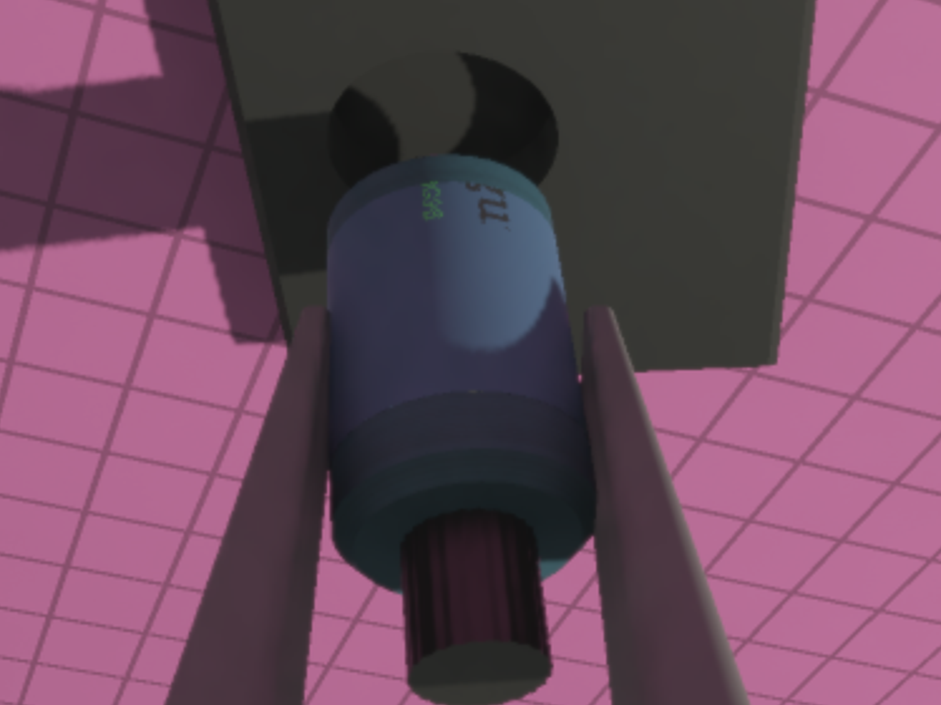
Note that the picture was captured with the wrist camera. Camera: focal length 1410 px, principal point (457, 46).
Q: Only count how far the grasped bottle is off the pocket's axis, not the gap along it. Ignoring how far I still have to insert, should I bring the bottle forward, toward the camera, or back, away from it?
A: I should bring it forward.

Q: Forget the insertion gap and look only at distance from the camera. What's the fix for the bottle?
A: Move it toward the camera.

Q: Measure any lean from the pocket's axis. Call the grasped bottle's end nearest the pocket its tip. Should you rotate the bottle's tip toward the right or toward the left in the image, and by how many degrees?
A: Toward the right, 4.5°

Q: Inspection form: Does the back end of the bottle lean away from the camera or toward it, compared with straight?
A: The back end leans 2.6° away from the camera.
